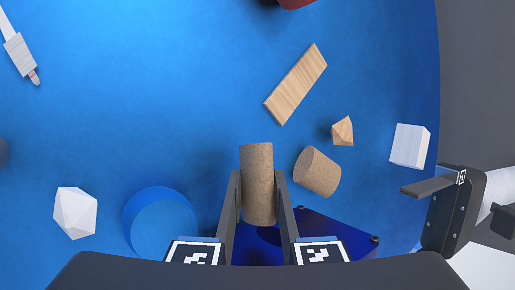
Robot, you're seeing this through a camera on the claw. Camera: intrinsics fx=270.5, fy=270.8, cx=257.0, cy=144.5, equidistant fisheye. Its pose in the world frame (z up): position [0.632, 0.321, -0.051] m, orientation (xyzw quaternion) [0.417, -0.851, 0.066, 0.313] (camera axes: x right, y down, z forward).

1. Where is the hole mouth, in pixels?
(275, 236)
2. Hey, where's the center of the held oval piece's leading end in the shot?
(258, 220)
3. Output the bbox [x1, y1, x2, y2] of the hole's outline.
[255, 225, 296, 247]
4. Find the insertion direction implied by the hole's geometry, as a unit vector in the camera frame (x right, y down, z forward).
[0.01, 0.98, 0.19]
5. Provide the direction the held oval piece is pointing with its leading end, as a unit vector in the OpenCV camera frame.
[0.05, 1.00, -0.05]
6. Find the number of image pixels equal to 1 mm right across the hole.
1.6
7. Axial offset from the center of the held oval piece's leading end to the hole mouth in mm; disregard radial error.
15.6 mm
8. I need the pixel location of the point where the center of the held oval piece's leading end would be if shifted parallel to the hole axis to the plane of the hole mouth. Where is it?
(258, 242)
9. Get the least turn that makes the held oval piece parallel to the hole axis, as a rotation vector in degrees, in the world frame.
[-7, -10, 6]
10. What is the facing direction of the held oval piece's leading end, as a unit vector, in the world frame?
[-0.75, 0.63, 0.21]
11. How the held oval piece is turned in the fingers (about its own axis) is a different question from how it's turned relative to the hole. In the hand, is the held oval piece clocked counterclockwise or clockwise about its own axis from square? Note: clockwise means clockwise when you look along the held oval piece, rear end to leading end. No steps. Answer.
Counterclockwise
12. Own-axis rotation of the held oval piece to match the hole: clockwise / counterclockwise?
Counterclockwise
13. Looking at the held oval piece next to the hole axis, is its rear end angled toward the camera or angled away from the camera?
Away
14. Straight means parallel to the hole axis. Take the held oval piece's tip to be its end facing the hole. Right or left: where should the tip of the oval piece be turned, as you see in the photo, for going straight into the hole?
left
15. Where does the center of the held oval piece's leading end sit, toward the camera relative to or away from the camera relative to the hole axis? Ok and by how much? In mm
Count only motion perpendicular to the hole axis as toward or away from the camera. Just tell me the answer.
Toward, 8.4 mm
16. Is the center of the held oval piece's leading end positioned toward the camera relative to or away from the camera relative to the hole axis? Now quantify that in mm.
Toward, 8.4 mm
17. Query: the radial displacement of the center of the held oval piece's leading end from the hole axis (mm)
13.2 mm
